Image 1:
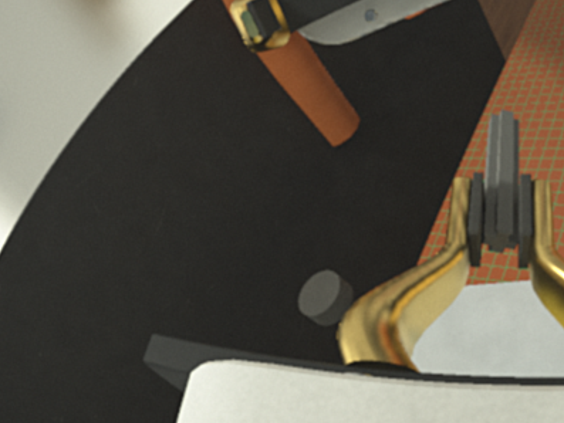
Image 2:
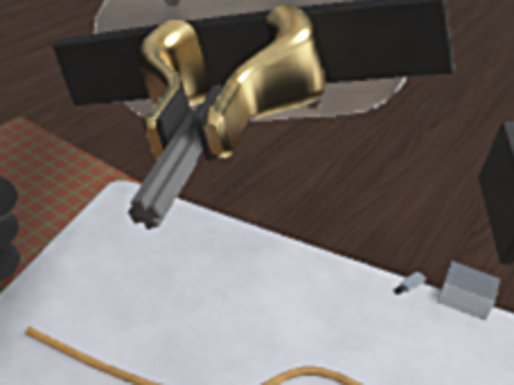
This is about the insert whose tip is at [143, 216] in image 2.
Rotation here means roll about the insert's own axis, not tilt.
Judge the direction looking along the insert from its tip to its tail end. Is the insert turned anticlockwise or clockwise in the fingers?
Anticlockwise
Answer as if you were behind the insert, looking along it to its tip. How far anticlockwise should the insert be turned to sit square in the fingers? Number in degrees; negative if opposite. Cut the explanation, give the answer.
14
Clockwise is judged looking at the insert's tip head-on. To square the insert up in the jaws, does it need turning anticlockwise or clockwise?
Clockwise
